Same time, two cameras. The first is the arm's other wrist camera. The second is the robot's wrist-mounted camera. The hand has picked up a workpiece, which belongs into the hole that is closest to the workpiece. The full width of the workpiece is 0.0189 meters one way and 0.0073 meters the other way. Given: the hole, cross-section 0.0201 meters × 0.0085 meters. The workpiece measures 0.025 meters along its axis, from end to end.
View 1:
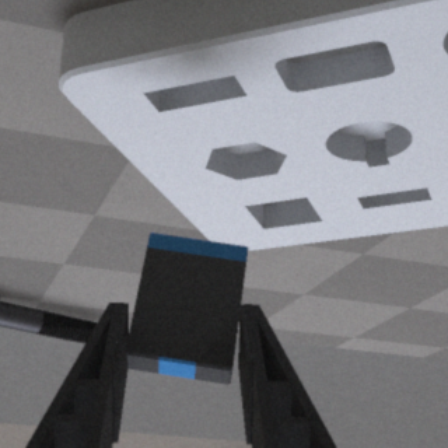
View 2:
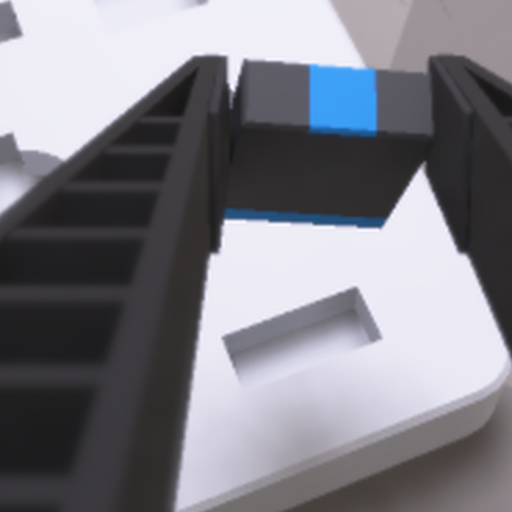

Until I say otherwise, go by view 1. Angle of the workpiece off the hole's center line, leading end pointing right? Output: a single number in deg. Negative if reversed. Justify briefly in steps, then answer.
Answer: Leading end at (198, 247)
20 mm back along its center line: (182, 345)
If it were straight, that would be at (197, 351)
The difference has a component of 15.3 px left
At about 5.55 px/mm, that's 15.3 / 5.55 = 2.8 mm
Its rear end leans asin(2.8 / 20) = 8° that way, so its leading end points right
=> 8

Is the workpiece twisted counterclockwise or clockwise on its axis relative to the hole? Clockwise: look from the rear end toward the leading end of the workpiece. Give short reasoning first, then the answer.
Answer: Across its leading end, its midline runs from (152, 240) to (245, 254)
Matched to the hole, that would run from (156, 249) to (242, 245)
So it's rolled about 22° clockwise
=> clockwise

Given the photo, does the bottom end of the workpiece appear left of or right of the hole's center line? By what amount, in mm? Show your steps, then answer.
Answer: Leading end at (198, 247), hole at (195, 94)
Gap along the axis ≈ 32.6 mm
Pushed straight in, it lands at (200, 101)
Its miss has a component of 5.0 px right
Scale that way ≈ 4.77 px/mm
Offset = 5.0 / 4.77 = 1.0 mm
=> right, 1.0 mm

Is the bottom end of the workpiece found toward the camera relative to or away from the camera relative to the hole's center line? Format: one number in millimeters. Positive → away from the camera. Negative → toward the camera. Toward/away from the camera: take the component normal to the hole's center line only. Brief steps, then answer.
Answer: View 1: leading end at (198, 247), hole at (195, 94)
View 2: leading end at (298, 195), hole at (301, 337)
Let g be the gap along the axis, d the offset away from view 1's camera, and s the offset to the right in view 1
s ≈ 1.0 mm
In view 1 it looks 29.5 mm out along the axis: 0.86 g + 0.52 d = 29.5
In view 2 it looks 15.9 mm out along the axis: 0.4 g + 0.91 d - 0.07 s = 15.9
Solving: g = 32.3 mm, d = 3.4 mm
=> 3.4

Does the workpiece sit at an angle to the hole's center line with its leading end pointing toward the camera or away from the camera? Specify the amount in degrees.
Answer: away, 8°
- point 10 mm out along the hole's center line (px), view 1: (194, 136)
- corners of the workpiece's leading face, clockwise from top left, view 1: (152, 232), (246, 246), (243, 262), (152, 248)
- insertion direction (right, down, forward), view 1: [0.01, -0.87, 0.49]
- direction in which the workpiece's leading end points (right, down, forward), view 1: [0.15, -0.78, 0.60]
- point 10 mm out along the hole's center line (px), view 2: (303, 305)
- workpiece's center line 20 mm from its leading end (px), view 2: (331, 118)
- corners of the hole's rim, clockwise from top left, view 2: (220, 336), (357, 285), (383, 339), (243, 392)
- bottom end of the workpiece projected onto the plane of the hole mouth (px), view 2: (293, 317)
